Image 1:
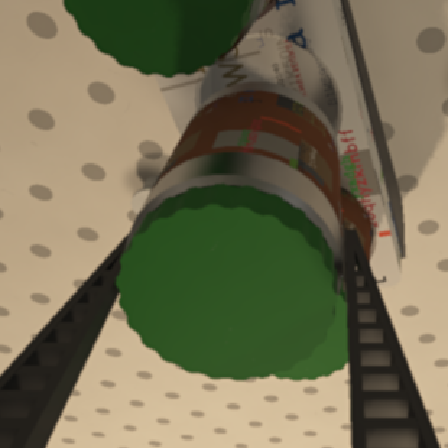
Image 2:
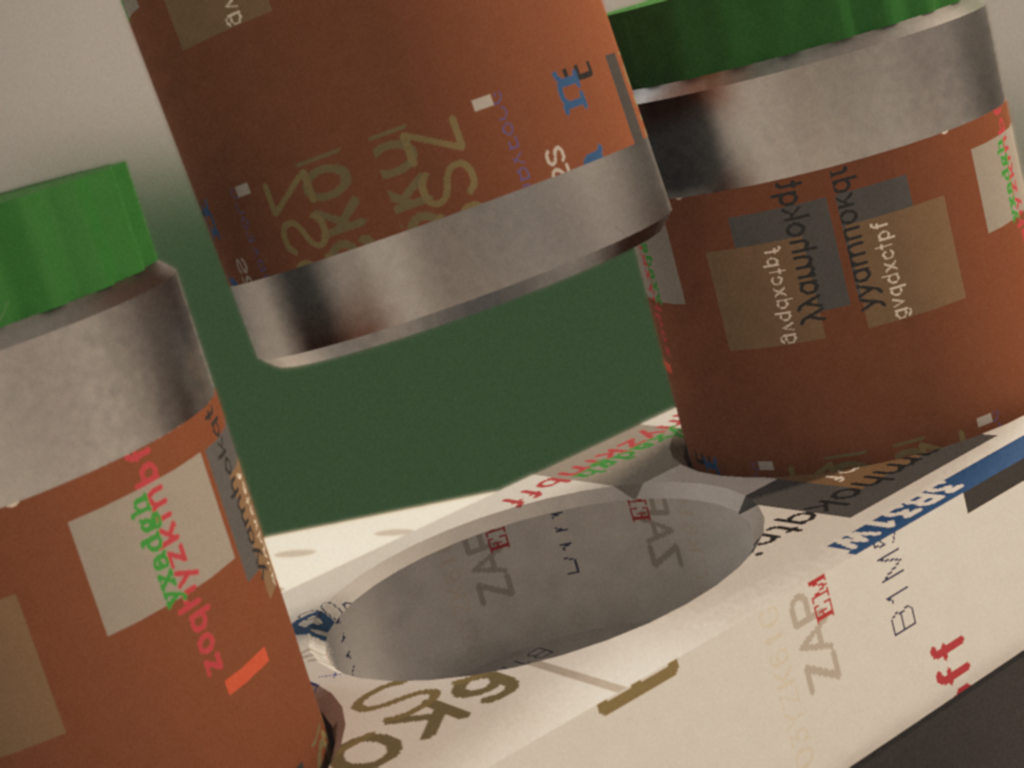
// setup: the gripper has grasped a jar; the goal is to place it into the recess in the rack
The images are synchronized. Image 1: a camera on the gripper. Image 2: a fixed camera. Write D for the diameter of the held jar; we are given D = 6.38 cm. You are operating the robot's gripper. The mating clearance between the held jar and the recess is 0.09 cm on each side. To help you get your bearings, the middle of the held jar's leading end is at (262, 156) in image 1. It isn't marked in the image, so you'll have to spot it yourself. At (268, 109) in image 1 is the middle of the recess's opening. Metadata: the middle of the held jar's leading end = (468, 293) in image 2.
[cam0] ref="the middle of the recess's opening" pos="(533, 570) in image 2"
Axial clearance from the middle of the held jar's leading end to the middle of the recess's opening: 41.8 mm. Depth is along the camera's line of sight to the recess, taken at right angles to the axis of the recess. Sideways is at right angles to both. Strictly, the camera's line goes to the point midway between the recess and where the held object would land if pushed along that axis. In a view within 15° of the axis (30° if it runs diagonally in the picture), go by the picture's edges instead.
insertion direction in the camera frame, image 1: [0.08, -0.57, 0.82]
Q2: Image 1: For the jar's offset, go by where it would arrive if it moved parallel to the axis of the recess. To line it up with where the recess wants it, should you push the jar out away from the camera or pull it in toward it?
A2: Pull in
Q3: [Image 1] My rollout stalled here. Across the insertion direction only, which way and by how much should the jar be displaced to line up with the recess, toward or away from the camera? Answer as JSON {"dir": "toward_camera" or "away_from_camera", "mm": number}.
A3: {"dir": "toward_camera", "mm": 1.1}
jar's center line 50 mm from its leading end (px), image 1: (248, 215)
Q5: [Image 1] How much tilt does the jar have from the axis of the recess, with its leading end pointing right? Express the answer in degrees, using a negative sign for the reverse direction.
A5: -3
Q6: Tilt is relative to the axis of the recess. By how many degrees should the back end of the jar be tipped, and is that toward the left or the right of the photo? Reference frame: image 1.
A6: 3°, toward the left.
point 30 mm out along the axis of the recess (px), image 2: (479, 381)
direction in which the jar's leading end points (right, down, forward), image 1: [0.00, -0.53, 0.85]
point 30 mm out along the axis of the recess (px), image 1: (256, 136)
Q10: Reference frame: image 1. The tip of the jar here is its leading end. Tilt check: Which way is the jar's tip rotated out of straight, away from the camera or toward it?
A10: The tip is rotated 4° away from the camera.
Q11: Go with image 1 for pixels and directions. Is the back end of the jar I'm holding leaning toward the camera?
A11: Yes.
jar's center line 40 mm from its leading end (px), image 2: (373, 30)
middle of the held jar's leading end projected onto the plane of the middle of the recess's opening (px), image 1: (278, 116)
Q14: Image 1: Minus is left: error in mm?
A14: 5.6 mm
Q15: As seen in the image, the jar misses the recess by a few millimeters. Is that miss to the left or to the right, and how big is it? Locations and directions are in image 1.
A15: To the right, 5.6 mm
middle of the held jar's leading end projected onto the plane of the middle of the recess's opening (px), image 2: (543, 556)
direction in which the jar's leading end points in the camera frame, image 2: [0.33, 0.93, 0.15]
